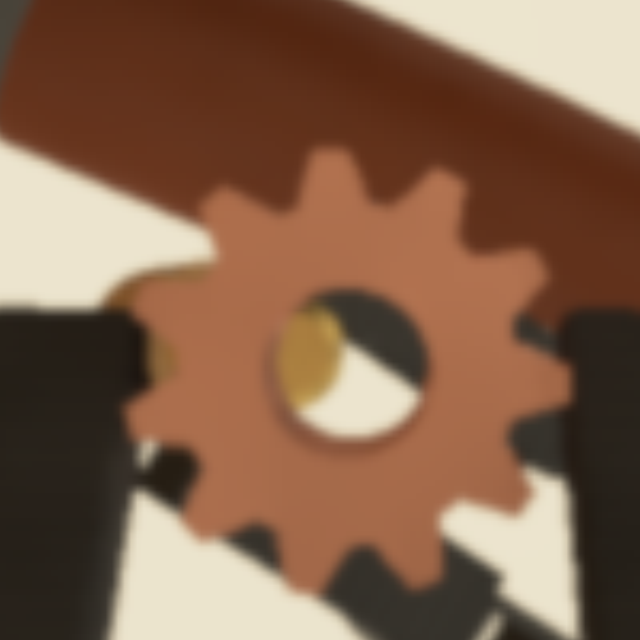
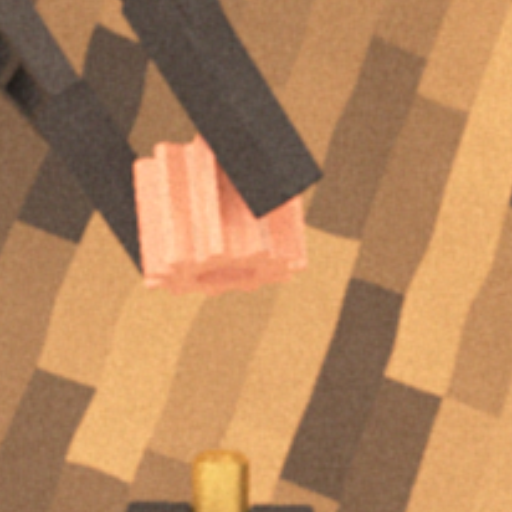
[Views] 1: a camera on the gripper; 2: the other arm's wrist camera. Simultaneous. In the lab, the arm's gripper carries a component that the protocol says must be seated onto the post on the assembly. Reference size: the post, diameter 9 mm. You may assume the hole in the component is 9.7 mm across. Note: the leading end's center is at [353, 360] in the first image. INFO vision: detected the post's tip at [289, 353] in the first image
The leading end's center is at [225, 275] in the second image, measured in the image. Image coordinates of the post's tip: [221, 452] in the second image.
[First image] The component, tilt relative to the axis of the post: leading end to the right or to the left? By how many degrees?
12° right

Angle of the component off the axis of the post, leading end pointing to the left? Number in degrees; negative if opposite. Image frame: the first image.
-12
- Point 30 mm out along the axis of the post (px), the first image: [360, 360]
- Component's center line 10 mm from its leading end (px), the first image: [350, 366]
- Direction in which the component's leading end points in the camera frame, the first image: [0.01, 0.09, 1.00]
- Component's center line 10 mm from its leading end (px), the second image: [219, 213]
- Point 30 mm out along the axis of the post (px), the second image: [226, 259]
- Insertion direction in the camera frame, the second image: [-0.02, 1.00, 0.06]
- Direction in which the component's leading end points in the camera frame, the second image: [0.10, 0.99, -0.10]
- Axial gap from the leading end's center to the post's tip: 27.5 mm
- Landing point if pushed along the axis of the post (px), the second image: [221, 452]
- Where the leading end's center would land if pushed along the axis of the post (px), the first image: [288, 353]

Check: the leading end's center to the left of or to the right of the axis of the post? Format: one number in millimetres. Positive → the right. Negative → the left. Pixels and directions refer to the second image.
0.0
